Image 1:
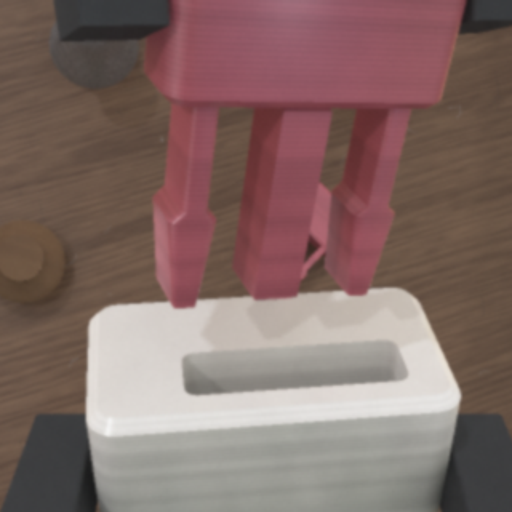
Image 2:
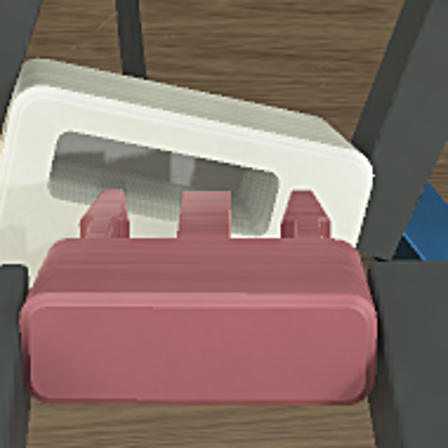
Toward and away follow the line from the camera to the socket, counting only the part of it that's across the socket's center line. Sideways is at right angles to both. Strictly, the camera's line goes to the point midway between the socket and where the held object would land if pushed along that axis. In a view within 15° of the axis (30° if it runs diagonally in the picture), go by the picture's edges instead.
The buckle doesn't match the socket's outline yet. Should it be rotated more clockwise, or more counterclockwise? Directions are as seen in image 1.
It should be rotated more clockwise.

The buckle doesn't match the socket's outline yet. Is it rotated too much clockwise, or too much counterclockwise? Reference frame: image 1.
It's rotated too much counterclockwise.

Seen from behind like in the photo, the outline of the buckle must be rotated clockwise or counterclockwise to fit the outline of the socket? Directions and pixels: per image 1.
clockwise

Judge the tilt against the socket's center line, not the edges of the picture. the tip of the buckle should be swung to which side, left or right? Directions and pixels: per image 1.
right

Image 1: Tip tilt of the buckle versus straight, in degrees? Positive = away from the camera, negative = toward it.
-4.2°

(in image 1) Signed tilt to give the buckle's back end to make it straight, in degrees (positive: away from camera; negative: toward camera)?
-4.2°

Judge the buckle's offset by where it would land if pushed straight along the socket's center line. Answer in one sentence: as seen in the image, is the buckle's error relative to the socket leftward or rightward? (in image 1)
Its error is leftward.
